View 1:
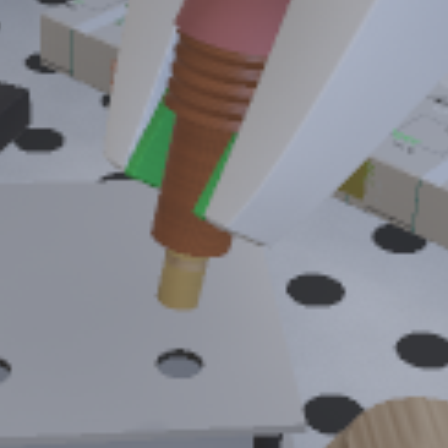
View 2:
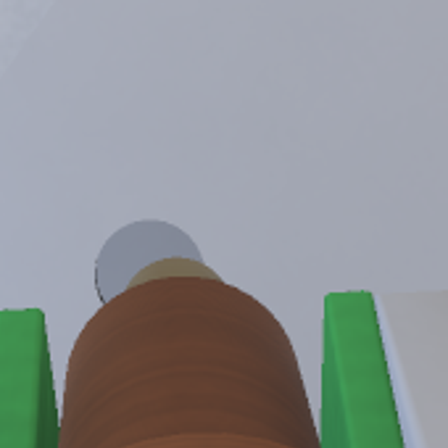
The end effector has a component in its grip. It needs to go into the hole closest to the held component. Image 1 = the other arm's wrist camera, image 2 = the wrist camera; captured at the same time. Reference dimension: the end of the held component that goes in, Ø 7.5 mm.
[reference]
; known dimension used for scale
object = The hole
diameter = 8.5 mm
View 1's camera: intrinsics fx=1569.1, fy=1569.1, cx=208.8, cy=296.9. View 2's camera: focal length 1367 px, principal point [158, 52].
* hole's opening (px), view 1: [179, 363]
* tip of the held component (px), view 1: [176, 301]
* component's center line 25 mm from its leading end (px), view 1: [206, 170]
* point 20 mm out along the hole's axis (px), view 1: [182, 271]
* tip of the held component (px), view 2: [176, 307]
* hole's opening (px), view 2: [149, 275]
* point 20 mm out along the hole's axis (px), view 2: [147, 316]
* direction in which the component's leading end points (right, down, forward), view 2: [-0.02, -0.21, 0.98]
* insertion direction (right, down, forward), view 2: [0.00, 0.03, 1.00]
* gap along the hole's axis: 12.4 mm
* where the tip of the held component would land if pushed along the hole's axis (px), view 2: [174, 282]
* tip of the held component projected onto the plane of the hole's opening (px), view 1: [175, 357]

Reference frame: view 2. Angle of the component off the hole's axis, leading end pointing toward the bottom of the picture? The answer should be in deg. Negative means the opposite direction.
-14

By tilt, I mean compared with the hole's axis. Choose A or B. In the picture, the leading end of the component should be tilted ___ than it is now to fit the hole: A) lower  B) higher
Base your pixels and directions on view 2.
A

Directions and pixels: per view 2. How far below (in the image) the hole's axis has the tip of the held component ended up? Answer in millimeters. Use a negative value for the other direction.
0.6

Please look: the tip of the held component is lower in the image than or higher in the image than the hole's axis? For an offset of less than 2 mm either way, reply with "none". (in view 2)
none

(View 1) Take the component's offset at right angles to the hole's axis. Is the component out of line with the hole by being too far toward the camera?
No

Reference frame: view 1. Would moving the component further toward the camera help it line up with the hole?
Yes
